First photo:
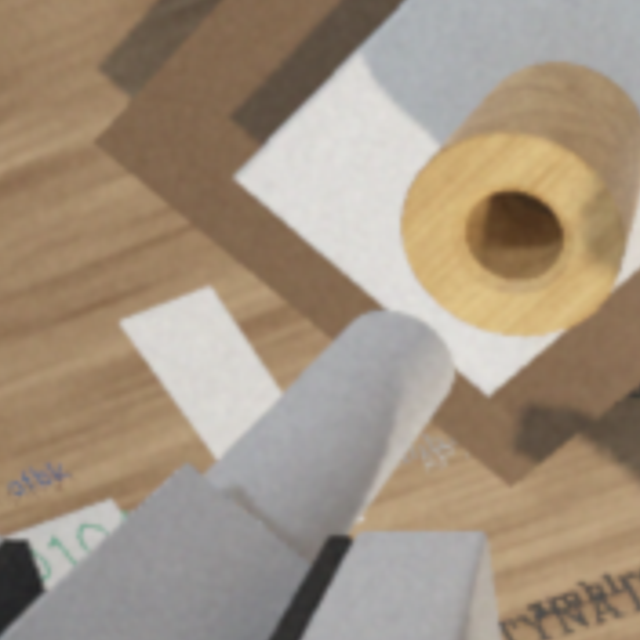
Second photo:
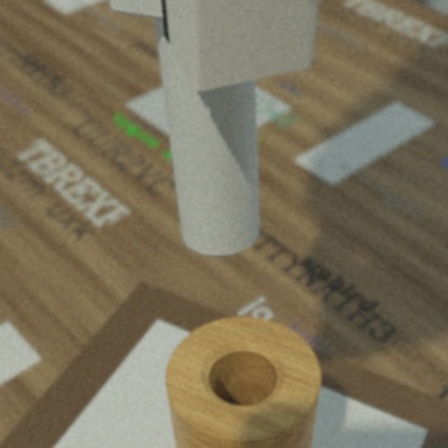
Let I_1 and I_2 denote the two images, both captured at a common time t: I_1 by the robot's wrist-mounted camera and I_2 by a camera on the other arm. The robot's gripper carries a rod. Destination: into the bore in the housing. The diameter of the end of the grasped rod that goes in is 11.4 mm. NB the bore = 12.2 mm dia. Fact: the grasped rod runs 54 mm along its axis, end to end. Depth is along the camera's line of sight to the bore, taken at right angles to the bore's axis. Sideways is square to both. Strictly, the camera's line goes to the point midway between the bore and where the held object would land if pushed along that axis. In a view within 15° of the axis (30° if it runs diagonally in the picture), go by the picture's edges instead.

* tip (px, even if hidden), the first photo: (402, 355)
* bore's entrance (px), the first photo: (512, 240)
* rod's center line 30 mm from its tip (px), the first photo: (234, 557)
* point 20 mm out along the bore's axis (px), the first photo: (472, 313)
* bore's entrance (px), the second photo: (242, 373)
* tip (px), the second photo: (221, 238)
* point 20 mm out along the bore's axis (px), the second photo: (242, 292)
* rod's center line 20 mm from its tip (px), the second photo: (211, 106)
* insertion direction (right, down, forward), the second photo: [0.03, 0.60, 0.80]
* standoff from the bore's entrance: 26.6 mm
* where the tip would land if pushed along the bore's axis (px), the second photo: (225, 352)
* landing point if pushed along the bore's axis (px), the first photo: (469, 250)
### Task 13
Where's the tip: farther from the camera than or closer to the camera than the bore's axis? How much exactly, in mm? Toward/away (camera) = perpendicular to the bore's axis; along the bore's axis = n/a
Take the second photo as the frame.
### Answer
farther, 4.7 mm
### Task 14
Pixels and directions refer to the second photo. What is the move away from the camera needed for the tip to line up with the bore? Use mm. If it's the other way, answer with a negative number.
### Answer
-4.7
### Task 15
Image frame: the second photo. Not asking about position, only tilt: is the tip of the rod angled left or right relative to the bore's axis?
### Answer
right
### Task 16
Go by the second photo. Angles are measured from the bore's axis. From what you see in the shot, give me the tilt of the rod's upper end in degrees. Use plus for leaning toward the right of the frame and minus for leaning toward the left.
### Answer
-2°
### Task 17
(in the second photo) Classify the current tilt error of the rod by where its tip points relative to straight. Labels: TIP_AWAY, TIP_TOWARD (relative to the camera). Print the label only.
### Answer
TIP_TOWARD
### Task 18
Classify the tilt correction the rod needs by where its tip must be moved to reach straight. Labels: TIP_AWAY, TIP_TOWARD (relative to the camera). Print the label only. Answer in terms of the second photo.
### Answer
TIP_AWAY
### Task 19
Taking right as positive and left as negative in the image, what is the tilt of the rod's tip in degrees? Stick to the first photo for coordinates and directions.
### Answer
5°
